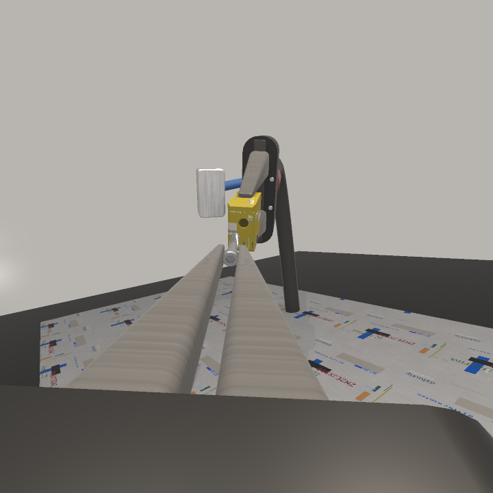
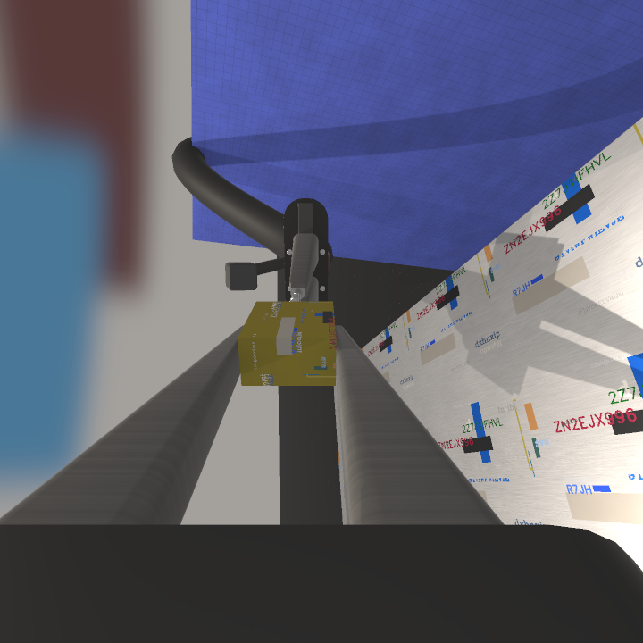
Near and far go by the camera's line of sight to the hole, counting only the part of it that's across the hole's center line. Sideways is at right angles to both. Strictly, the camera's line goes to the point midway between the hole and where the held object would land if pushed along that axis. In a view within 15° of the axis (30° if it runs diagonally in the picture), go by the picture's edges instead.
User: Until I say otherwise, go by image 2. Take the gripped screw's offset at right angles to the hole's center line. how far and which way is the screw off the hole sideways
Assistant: 1.4 mm right
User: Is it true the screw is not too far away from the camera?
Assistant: Yes
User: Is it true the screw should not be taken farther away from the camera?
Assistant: No
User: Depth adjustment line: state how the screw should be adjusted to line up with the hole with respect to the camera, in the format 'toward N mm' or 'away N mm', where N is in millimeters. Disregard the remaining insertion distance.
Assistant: away 2.4 mm
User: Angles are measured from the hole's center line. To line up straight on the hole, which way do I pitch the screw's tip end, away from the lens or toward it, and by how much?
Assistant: Away from the lens, 5°
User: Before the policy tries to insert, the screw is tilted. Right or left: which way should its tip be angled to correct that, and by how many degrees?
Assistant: Right, 2 degrees
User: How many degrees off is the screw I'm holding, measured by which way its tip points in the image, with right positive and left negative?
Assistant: -2°
